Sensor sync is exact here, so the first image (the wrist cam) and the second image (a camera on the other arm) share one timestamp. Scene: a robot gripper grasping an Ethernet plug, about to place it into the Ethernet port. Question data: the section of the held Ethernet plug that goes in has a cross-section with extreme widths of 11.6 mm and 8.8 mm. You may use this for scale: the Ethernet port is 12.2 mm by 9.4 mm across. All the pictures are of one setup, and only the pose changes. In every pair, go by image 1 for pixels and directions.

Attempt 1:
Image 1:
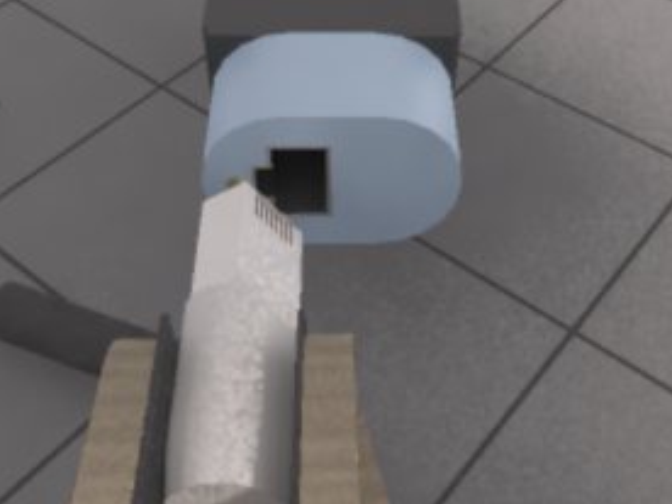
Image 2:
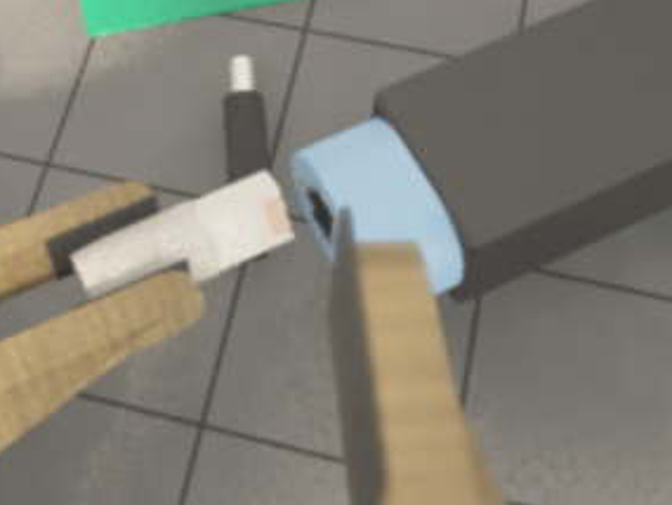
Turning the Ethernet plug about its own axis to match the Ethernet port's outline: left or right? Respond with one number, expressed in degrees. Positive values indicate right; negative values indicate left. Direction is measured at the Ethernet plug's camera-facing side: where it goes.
34
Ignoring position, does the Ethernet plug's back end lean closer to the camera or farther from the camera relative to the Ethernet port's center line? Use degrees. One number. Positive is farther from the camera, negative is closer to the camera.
0

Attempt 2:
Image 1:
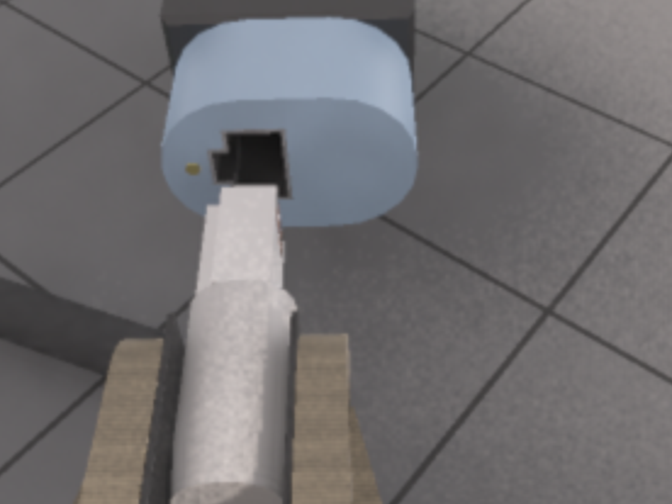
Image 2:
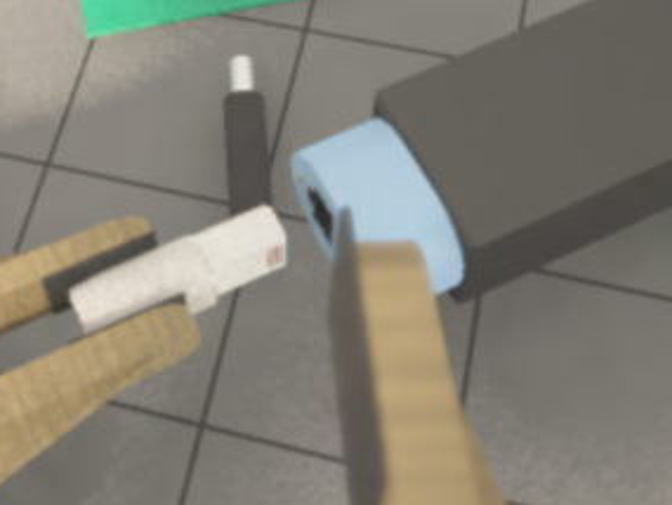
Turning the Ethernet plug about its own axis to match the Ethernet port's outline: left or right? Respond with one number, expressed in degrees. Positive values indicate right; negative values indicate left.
0
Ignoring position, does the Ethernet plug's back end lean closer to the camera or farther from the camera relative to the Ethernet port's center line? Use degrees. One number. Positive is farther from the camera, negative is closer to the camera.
0
